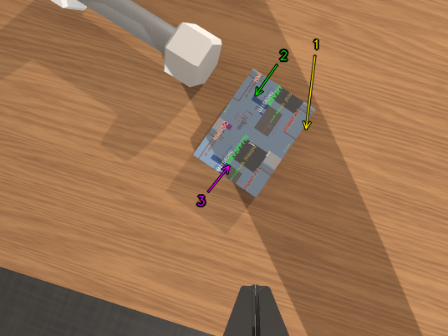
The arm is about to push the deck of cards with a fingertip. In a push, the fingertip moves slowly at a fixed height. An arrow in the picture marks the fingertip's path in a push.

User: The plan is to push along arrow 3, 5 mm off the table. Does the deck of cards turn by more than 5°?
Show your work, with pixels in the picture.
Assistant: The push goes from [208, 191] to [228, 166].
In the picture, it goes mostly up.
The center of mass is at [254, 134].
The push's line passes through the center of mass.
Pushing up, through the center of mass, slides it with almost no turn.
Answer: No.
